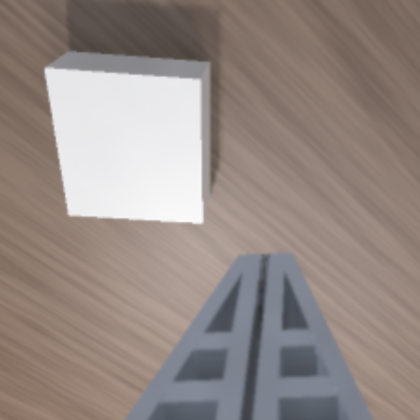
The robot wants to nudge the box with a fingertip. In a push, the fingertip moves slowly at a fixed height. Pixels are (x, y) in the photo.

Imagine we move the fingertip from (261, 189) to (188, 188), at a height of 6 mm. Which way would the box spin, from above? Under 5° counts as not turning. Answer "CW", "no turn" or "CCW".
CW

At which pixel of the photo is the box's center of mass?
(137, 140)

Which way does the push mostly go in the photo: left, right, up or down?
left
